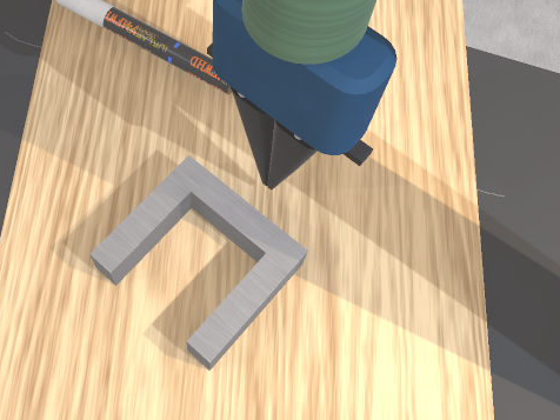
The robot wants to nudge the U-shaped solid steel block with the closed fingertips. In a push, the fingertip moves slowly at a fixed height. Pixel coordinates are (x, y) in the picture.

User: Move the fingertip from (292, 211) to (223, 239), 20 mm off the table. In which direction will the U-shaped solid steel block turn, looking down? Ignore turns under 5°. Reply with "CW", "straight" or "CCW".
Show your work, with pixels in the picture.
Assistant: In the picture, it goes mostly left.
The center of mass is at (208, 249). Projected to the push's height, it's at (208, 244).
The push's line passes through the center of mass.
Pushing left, through the center of mass, slides it with almost no turn.
Answer: straight
